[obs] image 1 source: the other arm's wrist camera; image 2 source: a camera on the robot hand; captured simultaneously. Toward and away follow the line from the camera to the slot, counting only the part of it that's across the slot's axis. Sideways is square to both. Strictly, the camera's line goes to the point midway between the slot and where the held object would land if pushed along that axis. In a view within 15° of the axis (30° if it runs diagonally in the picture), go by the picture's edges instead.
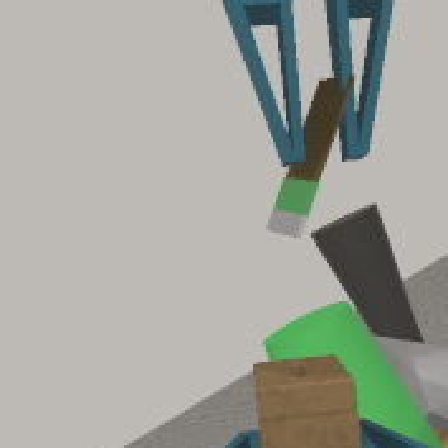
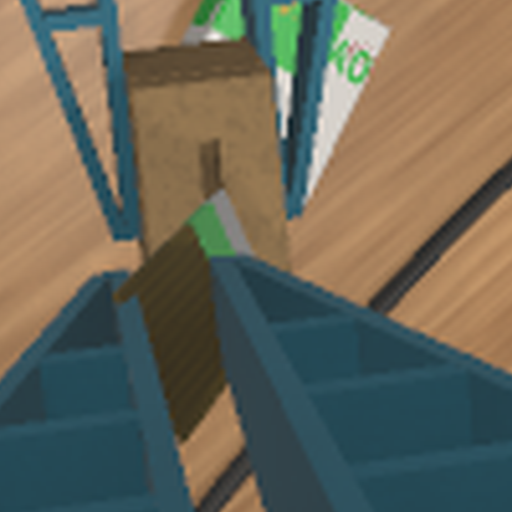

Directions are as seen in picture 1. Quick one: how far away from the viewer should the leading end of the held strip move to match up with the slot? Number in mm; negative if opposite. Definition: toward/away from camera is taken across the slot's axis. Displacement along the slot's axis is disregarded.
2
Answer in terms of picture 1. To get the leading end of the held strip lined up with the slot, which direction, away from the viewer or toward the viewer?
away
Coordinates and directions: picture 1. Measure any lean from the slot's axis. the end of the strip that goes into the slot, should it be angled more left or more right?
right
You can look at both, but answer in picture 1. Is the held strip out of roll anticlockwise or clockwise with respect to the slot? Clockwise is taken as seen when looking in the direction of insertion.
anticlockwise
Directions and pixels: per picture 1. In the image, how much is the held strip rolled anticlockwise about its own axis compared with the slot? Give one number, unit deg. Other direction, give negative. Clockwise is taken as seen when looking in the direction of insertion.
19
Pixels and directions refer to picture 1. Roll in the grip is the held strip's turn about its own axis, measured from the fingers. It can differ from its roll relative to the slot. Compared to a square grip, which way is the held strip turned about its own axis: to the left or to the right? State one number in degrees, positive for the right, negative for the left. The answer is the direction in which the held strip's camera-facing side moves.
19
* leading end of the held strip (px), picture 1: [282, 234]
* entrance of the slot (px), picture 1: [299, 369]
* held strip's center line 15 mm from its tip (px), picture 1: [310, 153]
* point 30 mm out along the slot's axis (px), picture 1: [283, 203]
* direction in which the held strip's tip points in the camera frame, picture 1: [-0.33, 0.94, -0.01]
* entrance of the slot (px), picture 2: [214, 207]
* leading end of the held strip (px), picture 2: [248, 254]
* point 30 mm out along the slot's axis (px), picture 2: [250, 291]
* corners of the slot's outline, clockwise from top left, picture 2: [198, 143], [217, 141], [230, 269], [212, 272]
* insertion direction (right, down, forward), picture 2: [-0.12, -0.15, 0.98]
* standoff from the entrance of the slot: 25 mm
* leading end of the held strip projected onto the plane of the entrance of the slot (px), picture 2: [219, 189]
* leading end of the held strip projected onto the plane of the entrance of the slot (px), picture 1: [296, 371]
